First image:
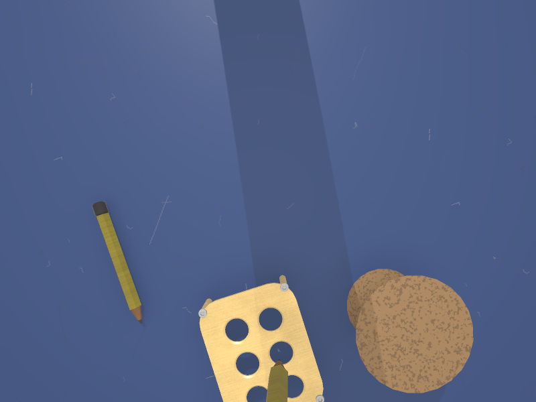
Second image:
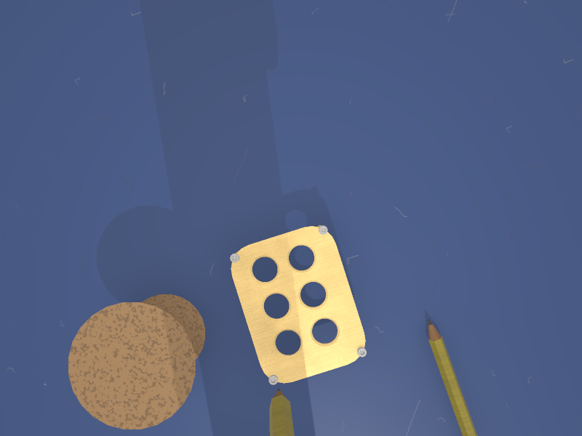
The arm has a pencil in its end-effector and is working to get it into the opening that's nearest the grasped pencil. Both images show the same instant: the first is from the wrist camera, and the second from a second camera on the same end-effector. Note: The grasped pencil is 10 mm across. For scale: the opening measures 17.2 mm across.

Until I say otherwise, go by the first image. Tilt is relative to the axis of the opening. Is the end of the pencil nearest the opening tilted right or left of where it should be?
right
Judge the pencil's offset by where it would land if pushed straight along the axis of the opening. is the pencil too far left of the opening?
no
